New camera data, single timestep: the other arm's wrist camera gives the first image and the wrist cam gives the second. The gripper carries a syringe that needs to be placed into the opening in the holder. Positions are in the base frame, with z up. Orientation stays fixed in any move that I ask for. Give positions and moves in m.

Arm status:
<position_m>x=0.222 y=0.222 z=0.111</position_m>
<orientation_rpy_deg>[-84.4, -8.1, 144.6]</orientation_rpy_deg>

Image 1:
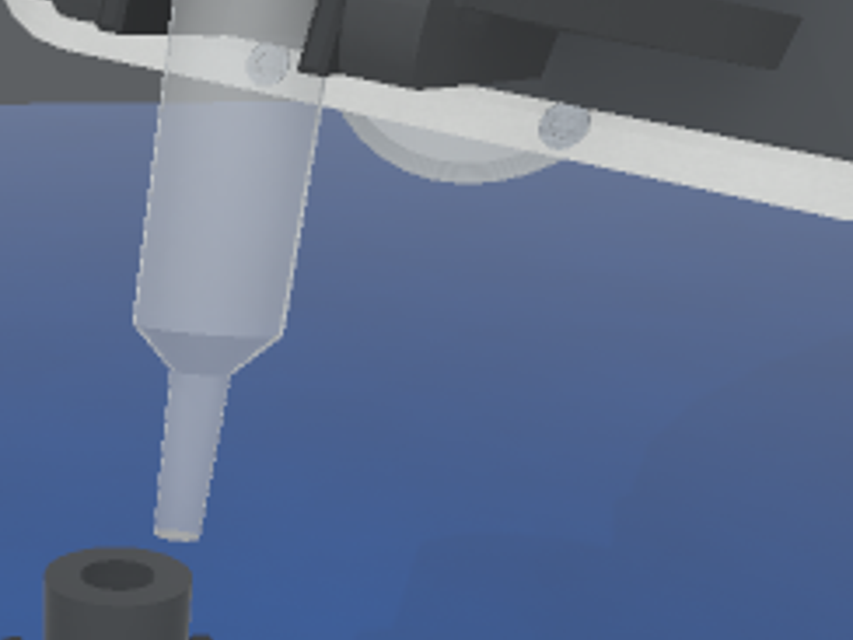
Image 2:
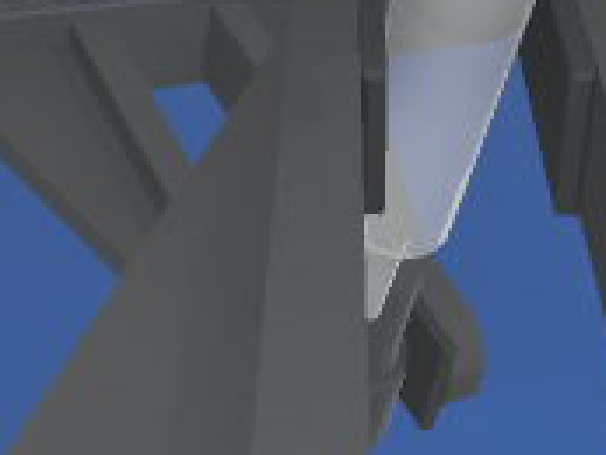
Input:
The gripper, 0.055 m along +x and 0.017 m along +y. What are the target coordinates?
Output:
x=0.277 y=0.239 z=0.111

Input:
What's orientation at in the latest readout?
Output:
[-84.4, -8.1, 144.6]
